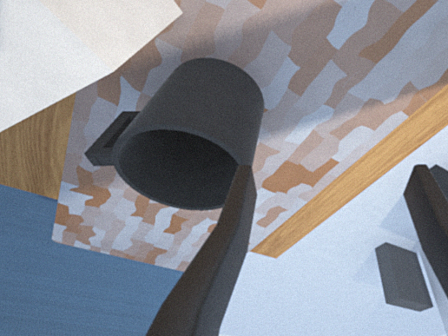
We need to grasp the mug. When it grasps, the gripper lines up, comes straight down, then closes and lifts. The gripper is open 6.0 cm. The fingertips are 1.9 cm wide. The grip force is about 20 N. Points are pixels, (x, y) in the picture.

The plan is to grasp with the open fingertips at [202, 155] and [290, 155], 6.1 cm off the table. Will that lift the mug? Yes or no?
Yes
